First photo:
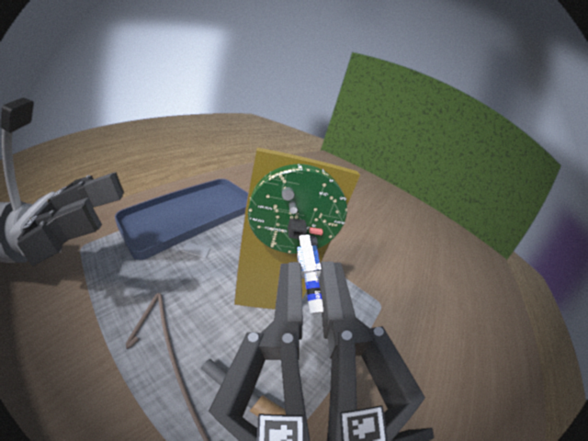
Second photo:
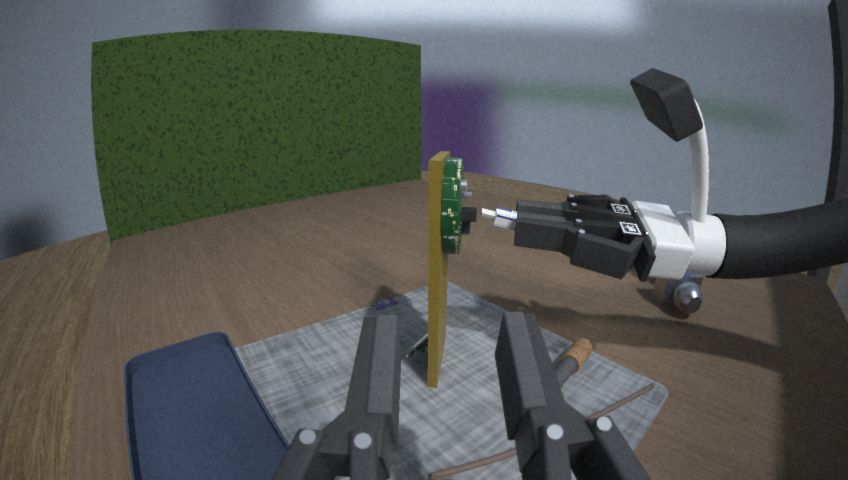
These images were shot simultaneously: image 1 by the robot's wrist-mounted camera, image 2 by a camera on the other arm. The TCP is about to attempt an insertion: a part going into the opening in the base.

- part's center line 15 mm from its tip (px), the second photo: (499, 216)
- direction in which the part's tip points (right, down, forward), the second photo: [-0.97, -0.22, -0.02]
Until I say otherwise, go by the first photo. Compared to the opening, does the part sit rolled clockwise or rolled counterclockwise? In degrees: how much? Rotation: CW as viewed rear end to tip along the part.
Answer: Unclear from this view: probably between 5° clockwise and 27° counterclockwise. A closer look or another angle would help.
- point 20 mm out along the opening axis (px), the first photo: (300, 254)
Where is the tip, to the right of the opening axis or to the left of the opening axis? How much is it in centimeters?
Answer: 0.42 cm right
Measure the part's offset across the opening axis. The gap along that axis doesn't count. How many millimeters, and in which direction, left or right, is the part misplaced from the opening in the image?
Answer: 4.2 mm, right
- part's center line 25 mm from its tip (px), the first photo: (309, 269)
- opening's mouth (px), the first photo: (297, 234)
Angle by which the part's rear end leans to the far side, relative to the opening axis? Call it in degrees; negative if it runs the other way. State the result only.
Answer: 14
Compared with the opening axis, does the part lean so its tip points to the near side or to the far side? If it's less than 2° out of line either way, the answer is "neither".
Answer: near side
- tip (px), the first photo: (304, 237)
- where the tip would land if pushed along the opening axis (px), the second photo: (476, 212)
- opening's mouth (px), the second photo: (476, 214)
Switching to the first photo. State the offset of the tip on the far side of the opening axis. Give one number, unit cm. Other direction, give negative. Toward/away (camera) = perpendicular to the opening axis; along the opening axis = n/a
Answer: 0.08
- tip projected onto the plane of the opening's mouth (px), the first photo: (303, 234)
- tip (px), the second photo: (481, 212)
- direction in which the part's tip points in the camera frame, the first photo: [-0.11, -0.75, 0.65]
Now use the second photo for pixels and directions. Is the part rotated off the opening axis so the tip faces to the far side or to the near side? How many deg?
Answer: 9° to the near side
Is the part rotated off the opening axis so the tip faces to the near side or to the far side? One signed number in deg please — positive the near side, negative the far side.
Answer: 9
